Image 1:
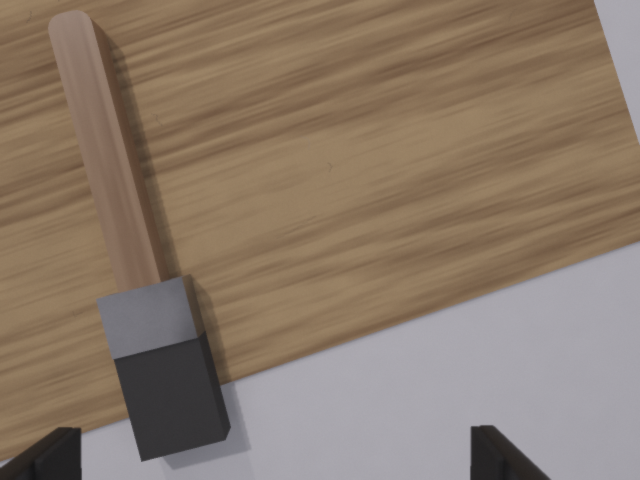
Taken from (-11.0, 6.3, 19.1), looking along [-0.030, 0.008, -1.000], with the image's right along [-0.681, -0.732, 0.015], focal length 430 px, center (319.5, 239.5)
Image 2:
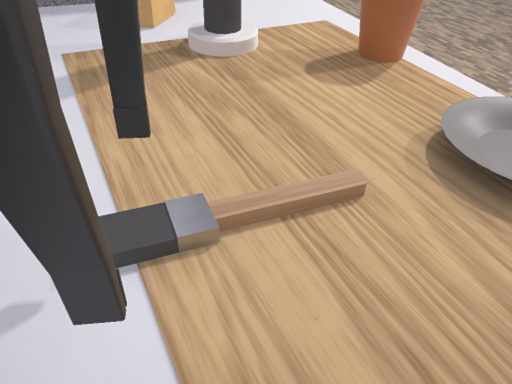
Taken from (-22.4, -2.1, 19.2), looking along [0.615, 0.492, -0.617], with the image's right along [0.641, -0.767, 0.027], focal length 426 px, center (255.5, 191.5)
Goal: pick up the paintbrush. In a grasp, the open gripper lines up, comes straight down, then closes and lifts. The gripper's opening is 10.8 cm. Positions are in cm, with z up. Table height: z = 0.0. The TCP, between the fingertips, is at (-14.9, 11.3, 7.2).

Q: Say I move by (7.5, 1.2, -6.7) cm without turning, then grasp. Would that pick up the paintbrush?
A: Yes.
